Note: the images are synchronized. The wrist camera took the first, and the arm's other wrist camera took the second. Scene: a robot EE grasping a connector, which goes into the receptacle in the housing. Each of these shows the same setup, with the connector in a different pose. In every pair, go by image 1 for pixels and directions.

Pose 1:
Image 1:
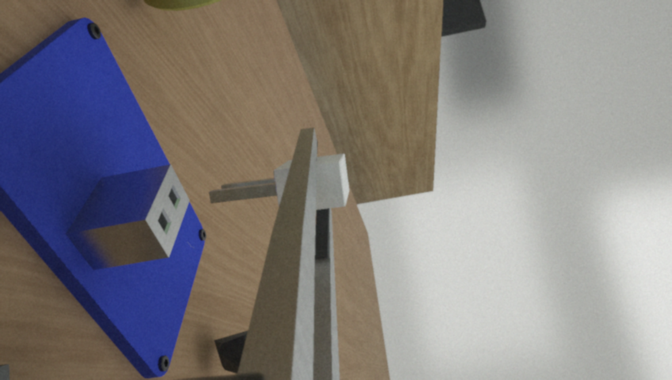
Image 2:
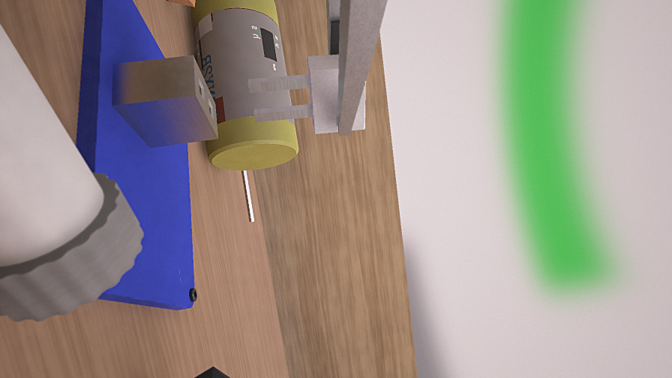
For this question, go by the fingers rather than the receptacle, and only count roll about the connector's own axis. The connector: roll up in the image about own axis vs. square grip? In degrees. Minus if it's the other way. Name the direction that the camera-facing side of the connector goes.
28.3

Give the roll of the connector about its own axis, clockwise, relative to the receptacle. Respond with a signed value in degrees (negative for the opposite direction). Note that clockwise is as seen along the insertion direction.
28.3

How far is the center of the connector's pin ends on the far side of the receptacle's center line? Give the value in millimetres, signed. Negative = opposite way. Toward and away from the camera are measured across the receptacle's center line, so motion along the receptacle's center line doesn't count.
3.2

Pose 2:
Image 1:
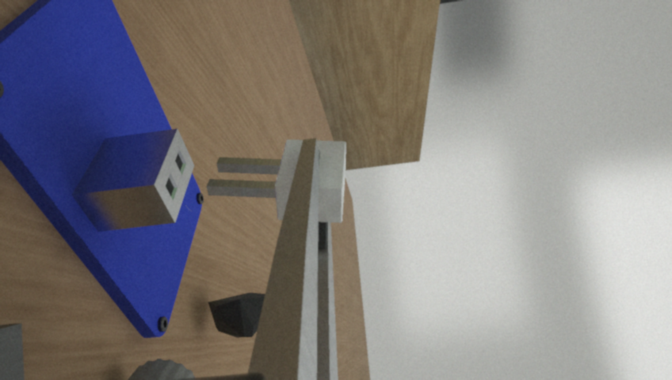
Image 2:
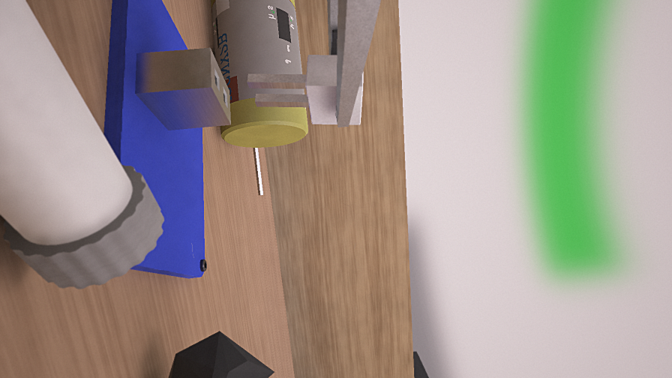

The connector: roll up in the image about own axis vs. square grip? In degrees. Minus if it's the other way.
0.2

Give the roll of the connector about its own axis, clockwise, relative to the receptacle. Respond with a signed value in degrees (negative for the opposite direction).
4.2

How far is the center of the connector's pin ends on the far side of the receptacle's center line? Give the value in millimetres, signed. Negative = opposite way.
1.0

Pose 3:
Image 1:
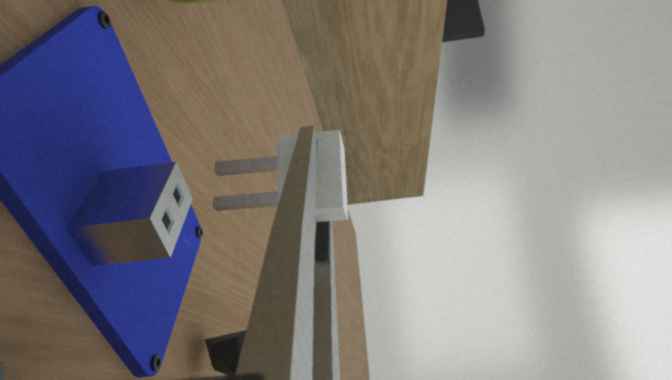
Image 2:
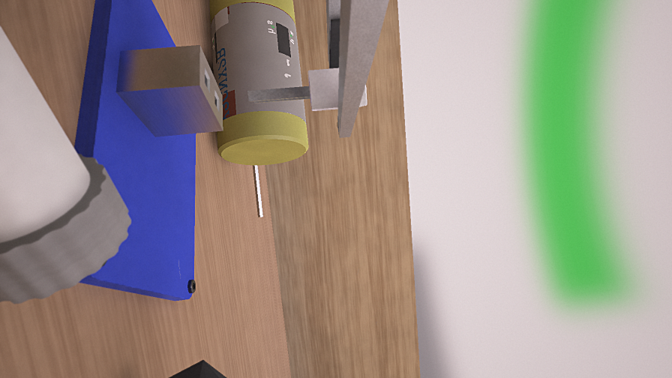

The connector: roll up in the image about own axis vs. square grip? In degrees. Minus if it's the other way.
-31.5

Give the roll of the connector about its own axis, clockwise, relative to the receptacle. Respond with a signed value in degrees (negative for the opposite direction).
-31.6

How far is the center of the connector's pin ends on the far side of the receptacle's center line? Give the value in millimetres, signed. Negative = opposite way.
5.1
